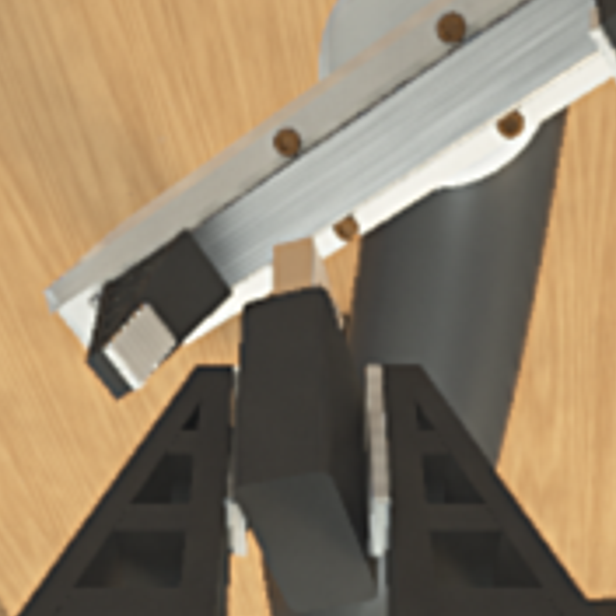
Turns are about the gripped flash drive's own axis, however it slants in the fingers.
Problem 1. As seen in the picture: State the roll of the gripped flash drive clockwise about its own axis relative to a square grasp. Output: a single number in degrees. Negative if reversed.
-16

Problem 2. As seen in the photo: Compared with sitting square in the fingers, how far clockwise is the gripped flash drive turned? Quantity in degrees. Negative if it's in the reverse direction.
-16

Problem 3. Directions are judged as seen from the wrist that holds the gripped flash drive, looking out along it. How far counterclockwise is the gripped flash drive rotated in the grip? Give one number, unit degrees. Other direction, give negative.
16
